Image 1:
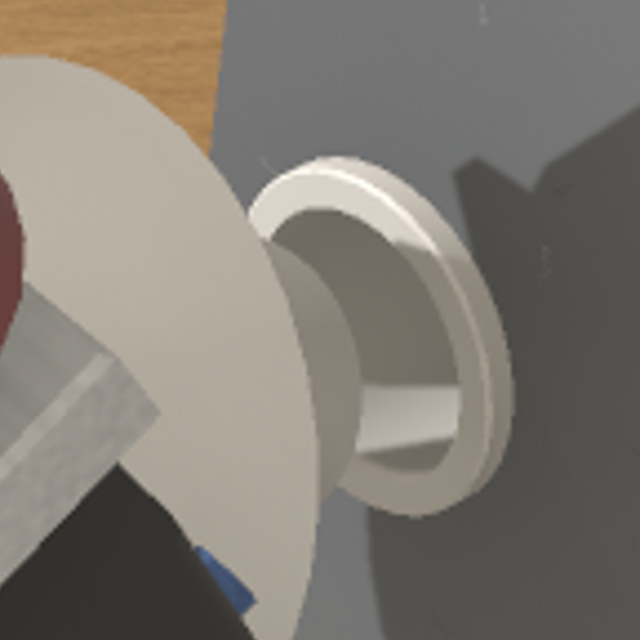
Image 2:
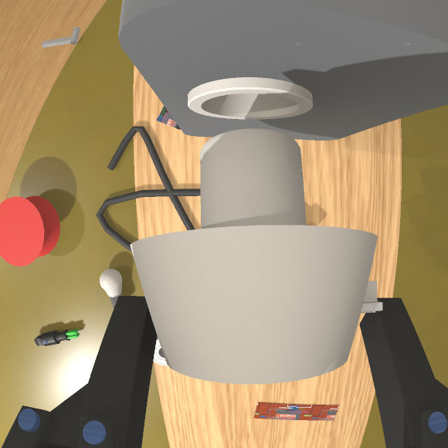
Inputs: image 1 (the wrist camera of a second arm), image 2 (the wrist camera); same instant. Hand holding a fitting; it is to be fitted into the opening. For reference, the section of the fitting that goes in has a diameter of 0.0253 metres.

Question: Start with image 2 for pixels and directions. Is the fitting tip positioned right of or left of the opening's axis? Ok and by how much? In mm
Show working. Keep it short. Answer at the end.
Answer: Tip at [250, 149], opening at [250, 107]
Gap along the axis ≈ 11.9 mm
Pushed straight in, it lands at [250, 105]
Its miss has a component of 0.2 px right
Scale that way ≈ 3.89 px/mm
Offset = 0.2 / 3.89 = 0.1 mm
=> 0.1 mm right

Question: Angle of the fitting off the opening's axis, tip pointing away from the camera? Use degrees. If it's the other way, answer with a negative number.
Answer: 16

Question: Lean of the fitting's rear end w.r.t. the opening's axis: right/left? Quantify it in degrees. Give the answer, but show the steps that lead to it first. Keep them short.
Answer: Tip at [250, 149]
50 mm back along its center line: [257, 349]
If it were straight, that would be at [248, 332]
The difference has a component of 8.6 px right
At about 3.77 px/mm, that's 8.6 / 3.77 = 2.3 mm
Its rear end leans asin(2.3 / 50) = 3° that way, so its tip points left
=> 3° right

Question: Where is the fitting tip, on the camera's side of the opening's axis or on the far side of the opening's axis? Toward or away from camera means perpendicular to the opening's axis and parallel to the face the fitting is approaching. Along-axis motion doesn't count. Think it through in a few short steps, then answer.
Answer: Image 2: tip at [250, 149], opening at [250, 107]
Image 1: tip at [254, 380], opening at [355, 347]
Let g be the gap along the axis, d the offset away from image 2's camera, and s the offset to the right in image 2
s ≈ 0.1 mm
In image 2 it looks 11.0 mm out along the axis: 0.97 g + 0.25 d = 11.0
In image 1 it looks -1.4 mm across the axis (down is positive): 0.7 d + 0.72 s = -1.4
Solving: g = 11.9 mm, d = -2.1 mm
=> Camera's side

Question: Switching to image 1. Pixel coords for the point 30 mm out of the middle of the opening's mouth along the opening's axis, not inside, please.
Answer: [87, 483]

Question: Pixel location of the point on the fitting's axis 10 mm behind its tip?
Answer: [171, 400]

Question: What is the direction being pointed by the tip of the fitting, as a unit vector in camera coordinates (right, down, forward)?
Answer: [0.77, -0.24, 0.59]

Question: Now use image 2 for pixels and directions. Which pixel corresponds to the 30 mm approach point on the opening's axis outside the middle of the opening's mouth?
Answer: [249, 218]

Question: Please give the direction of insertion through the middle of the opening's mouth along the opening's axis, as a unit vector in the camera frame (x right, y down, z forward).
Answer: [0.00, -0.96, -0.28]

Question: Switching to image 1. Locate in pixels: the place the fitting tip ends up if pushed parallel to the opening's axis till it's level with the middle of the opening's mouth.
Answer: [357, 328]
